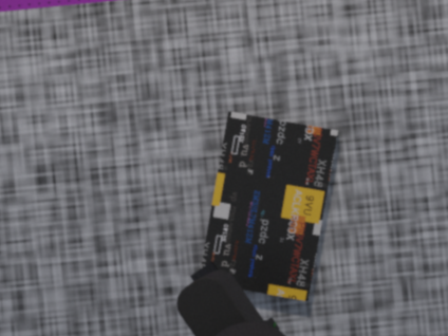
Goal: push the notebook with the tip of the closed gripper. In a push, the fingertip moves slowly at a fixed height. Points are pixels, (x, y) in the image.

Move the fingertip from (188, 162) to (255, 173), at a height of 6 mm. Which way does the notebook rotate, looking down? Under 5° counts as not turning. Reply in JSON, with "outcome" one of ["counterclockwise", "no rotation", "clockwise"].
{"outcome": "clockwise"}
